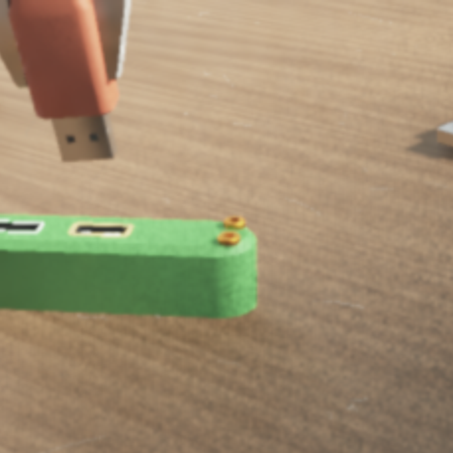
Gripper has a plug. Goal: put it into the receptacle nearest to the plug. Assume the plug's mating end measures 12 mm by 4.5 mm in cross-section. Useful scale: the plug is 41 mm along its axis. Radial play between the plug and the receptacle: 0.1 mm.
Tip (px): (90,156)
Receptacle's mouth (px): (101,229)
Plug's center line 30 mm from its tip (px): (58,27)
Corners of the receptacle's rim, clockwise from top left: (78,224), (129,226), (124,234), (73,233)
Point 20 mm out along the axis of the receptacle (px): (92,146)
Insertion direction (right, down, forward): [0.02, 0.82, 0.57]
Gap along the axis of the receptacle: 18.0 mm
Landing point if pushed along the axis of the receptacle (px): (98,230)
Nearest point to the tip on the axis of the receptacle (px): (93,155)
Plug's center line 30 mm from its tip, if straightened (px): (75,19)
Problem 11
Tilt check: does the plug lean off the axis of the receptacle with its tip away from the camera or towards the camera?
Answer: Away
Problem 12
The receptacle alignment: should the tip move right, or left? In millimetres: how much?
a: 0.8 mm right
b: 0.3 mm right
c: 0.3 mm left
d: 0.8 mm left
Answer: a
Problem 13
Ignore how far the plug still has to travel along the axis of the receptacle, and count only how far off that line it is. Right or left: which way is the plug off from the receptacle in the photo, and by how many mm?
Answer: Left, 0.8 mm
